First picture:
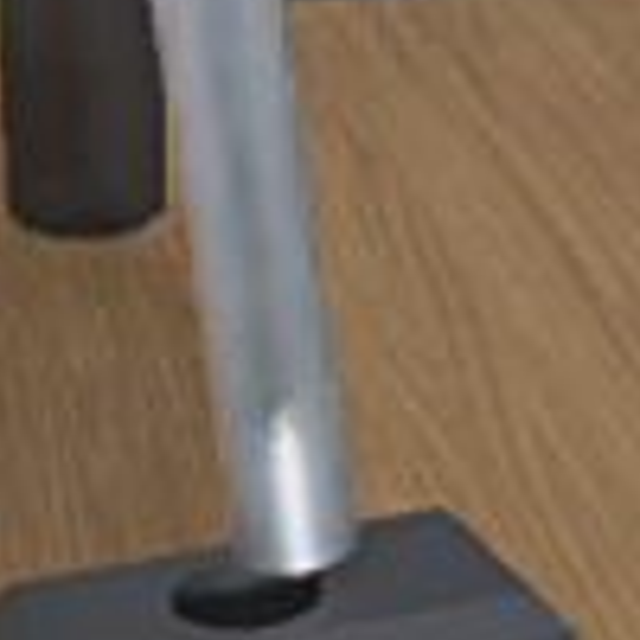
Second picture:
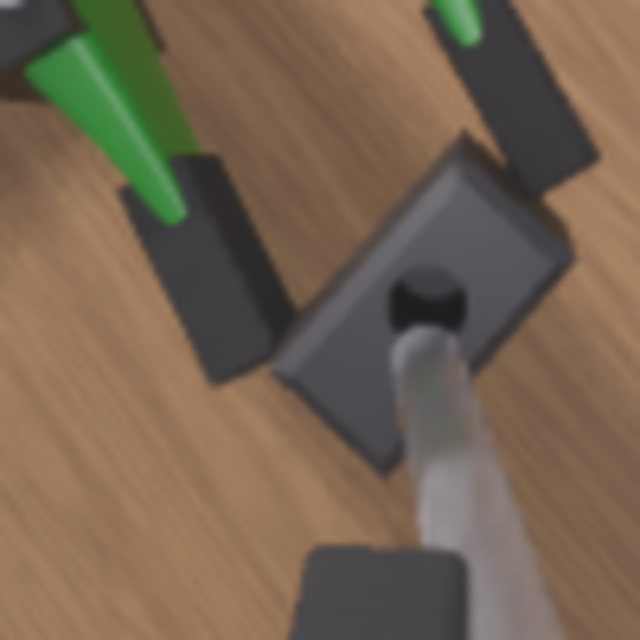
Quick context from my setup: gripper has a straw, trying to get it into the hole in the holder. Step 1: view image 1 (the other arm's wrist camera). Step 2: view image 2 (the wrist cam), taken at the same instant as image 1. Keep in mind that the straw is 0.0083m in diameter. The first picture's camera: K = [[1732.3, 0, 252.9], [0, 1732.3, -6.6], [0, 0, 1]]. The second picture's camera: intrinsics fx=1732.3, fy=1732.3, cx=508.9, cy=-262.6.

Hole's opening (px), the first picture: (246, 594)
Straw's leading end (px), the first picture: (296, 548)
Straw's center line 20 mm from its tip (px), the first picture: (252, 246)
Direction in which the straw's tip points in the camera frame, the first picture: [0.14, 0.99, 0.04]
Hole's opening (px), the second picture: (427, 307)
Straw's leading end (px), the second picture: (426, 362)
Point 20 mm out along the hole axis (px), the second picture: (421, 346)
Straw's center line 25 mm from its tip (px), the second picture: (442, 422)
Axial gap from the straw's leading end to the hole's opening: 1 mm
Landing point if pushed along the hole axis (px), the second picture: (426, 361)
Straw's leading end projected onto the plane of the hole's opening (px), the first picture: (296, 556)

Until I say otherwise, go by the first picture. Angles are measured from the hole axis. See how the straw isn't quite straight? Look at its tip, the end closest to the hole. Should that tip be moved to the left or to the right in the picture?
Left

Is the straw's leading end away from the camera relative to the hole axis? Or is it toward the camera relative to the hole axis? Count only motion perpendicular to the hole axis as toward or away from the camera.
Away

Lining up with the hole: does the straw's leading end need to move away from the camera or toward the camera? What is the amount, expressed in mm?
5 mm toward

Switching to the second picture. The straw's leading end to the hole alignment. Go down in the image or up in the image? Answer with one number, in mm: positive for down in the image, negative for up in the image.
-6

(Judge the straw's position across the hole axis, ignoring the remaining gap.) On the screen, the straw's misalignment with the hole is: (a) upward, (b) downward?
(b) downward
